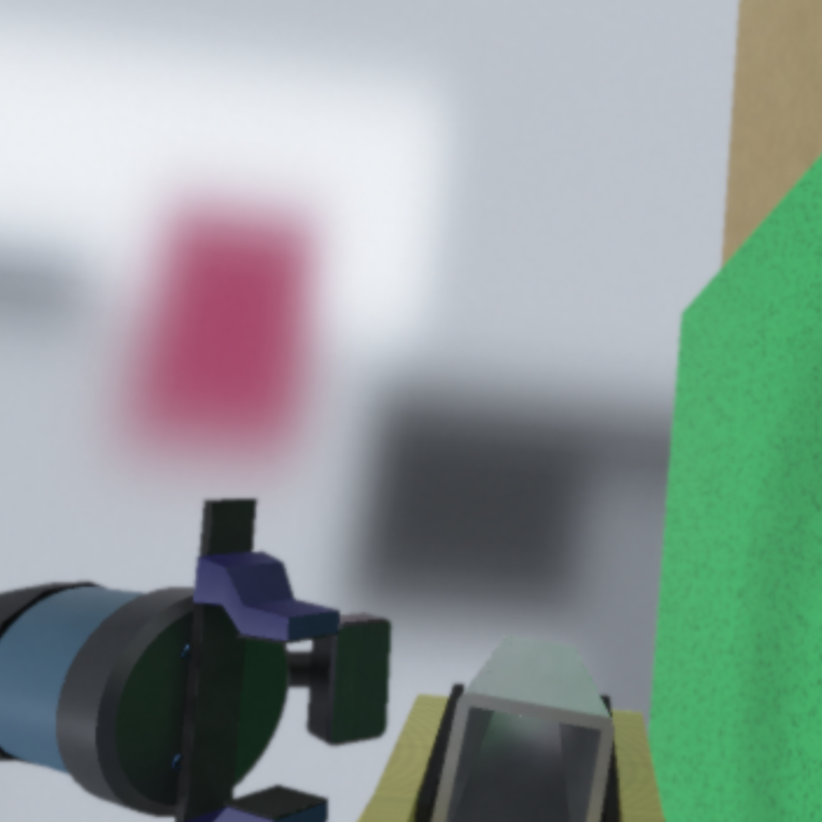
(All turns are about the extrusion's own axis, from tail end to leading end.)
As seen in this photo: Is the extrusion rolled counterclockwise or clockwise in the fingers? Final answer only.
Clockwise
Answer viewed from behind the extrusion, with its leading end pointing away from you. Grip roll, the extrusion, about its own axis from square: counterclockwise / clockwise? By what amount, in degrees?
5.1° clockwise
